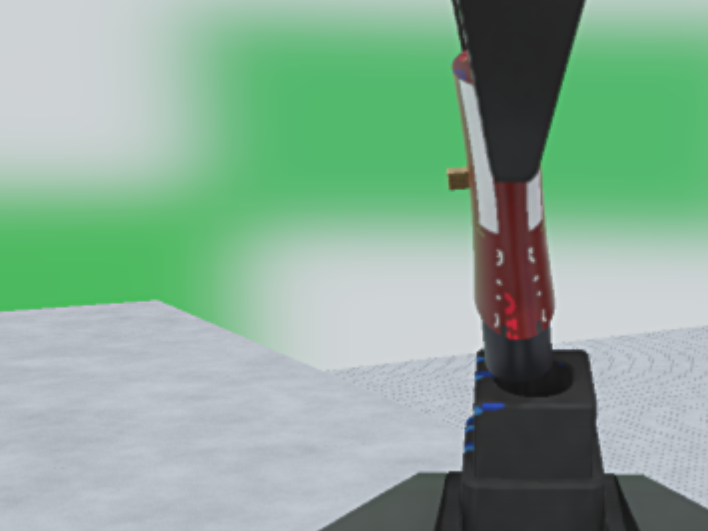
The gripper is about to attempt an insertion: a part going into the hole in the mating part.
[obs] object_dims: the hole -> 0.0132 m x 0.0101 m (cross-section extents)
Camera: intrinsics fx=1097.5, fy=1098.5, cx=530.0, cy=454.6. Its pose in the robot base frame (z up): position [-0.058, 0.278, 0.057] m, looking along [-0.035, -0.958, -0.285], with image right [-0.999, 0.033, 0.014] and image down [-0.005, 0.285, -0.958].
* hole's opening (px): [534, 374]
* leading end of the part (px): [519, 363]
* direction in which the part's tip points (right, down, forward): [0.06, 0.86, 0.50]
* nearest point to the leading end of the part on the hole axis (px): [534, 363]
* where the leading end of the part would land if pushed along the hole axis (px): [518, 374]
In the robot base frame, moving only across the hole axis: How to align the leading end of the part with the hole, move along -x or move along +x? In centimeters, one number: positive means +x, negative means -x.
-0.19
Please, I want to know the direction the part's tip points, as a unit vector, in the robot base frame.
[-0.09, -0.23, -0.97]
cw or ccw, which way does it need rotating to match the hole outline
cw
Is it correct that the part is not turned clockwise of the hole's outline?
Yes
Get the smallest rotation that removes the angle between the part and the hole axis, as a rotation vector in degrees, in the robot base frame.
[2, -5, 1]
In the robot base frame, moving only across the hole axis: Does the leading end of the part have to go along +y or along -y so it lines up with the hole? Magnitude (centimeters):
0.00 cm
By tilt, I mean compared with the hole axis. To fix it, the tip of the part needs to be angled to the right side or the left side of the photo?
It needs to be angled to the left side.
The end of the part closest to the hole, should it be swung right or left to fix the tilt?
It should be swung left.
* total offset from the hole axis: 0.19 cm
